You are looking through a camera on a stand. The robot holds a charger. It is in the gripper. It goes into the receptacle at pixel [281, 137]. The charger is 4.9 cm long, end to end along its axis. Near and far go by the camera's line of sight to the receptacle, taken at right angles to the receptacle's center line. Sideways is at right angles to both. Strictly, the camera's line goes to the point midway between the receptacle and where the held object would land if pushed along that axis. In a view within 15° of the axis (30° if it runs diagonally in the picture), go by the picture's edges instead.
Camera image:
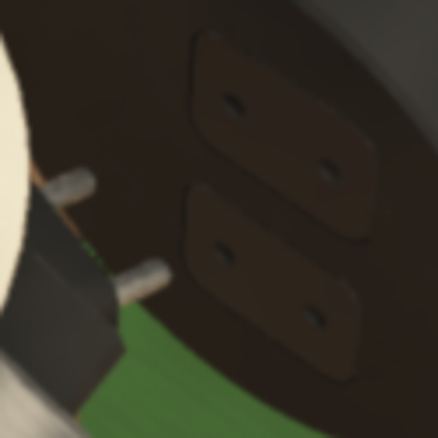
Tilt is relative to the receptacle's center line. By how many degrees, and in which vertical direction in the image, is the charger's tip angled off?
14.5° down
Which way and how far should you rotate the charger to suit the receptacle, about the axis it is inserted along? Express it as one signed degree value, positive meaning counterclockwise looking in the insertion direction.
+11.9°
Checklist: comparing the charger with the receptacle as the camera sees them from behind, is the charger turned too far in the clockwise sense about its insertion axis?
Yes
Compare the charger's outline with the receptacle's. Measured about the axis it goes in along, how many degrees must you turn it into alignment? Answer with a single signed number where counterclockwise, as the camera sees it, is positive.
+11.9 degrees
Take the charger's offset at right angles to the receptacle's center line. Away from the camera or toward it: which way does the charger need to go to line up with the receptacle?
toward
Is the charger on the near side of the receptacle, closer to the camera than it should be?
No
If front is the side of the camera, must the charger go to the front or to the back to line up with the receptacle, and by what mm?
To the front, 15.1 mm.
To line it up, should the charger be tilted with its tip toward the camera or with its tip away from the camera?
Tilt it 12.2° with its tip toward the camera.
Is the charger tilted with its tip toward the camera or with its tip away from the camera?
It's tilted 12.2° with its tip away from the camera.
